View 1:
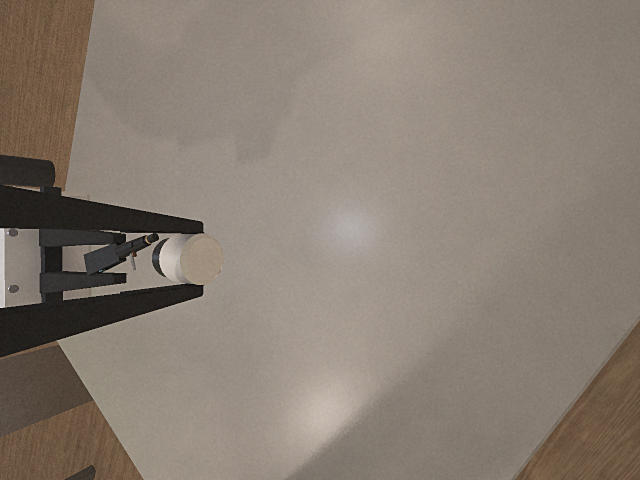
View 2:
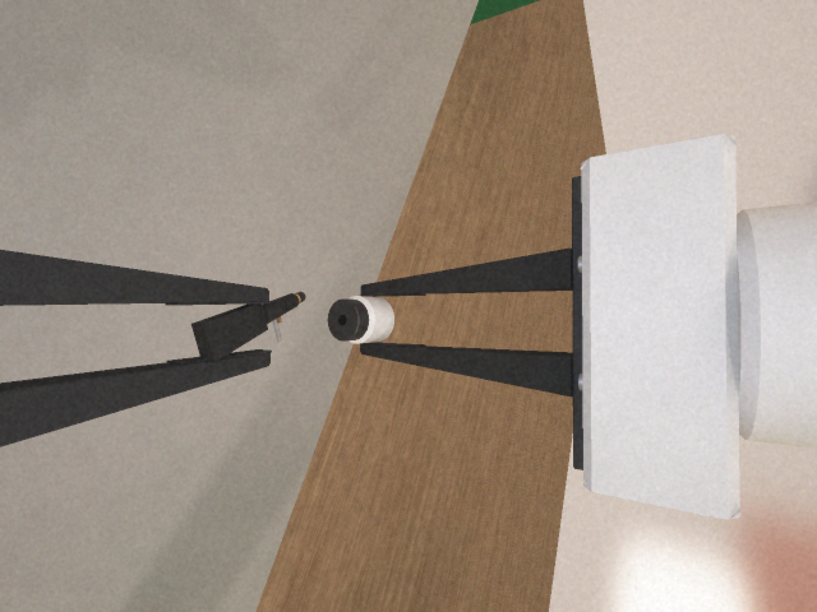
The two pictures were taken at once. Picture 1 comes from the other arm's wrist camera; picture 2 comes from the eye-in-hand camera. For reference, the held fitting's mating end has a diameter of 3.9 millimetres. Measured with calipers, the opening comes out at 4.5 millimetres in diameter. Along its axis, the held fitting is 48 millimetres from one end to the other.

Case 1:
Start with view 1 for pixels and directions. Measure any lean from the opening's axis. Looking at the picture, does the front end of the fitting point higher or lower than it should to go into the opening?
higher
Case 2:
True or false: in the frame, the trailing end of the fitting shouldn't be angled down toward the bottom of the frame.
True
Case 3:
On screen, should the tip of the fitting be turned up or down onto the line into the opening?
down
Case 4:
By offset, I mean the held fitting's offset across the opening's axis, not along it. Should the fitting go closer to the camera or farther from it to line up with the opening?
Closer
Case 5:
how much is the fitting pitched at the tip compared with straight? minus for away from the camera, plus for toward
-12°
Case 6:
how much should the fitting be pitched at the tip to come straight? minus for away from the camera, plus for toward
+12°
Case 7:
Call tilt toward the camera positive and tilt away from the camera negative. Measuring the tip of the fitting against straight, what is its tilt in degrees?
-12°
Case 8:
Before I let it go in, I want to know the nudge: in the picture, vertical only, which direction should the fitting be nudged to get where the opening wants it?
Down
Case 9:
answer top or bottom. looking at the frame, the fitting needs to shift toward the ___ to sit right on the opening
bottom
